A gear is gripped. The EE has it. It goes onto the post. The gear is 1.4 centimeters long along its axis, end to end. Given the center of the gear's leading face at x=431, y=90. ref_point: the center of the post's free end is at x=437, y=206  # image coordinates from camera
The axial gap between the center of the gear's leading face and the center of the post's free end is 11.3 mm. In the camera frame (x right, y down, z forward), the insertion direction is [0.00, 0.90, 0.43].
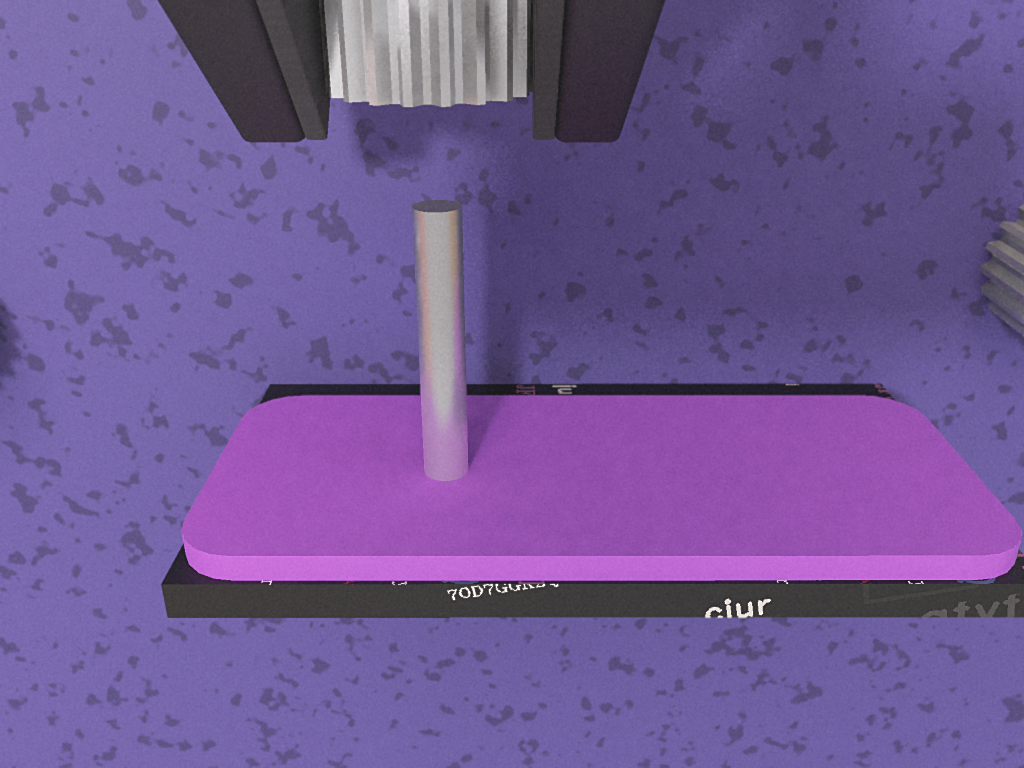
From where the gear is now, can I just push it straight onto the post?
Yes. It's lined up and straight, so slide it straight on.
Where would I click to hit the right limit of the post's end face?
x=462, y=205
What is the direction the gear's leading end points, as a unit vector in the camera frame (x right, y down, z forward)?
[0.00, 0.90, 0.43]
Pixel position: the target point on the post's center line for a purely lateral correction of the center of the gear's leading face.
x=432, y=90
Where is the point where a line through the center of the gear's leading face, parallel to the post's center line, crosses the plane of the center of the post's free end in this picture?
x=435, y=206
